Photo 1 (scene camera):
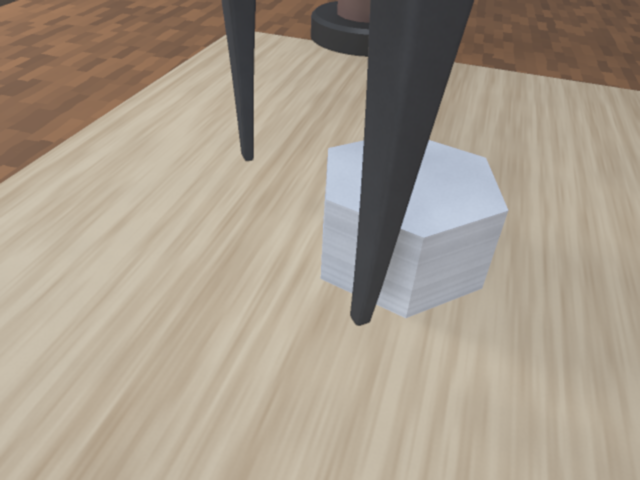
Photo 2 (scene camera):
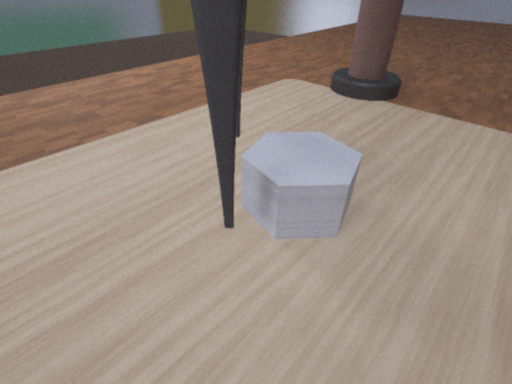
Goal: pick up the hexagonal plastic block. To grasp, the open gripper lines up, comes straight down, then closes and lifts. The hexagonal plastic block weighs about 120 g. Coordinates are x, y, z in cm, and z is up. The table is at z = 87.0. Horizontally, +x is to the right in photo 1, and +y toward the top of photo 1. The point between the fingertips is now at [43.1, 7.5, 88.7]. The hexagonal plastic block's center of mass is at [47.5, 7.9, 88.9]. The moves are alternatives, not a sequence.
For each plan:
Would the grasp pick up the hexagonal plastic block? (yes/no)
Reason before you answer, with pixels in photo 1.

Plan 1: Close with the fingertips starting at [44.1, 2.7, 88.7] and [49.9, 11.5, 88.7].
Open fingertips: [320, 311] and [445, 177]
Their height above the table: 1.7 cm
Way in: clear.
The fingers overlap it by 2.1 cm from their tips.
Width at the pads: 6.4 cm
Once gripped, the pads press on it head-on.
Weight: about 120 g
Center of mass: [404, 217], 0.0 cm horizontally from the middle of where it's gripped
The pads can hold that.
Answer: yes

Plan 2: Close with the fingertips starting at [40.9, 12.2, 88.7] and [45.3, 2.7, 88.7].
Open fingertips: [249, 161] and [355, 314]
Their height above the table: 1.7 cm
Way in: clear.
Between the pads: nothing. They close 0.3 cm to the side of it.
Answer: no

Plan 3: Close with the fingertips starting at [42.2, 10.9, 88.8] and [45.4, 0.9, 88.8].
Open fingertips: [277, 175] and [363, 356]
Their height above the table: 1.8 cm
Way in: clear.
Between the pads: nothing. They close 0.2 cm to the side of it.
Answer: no
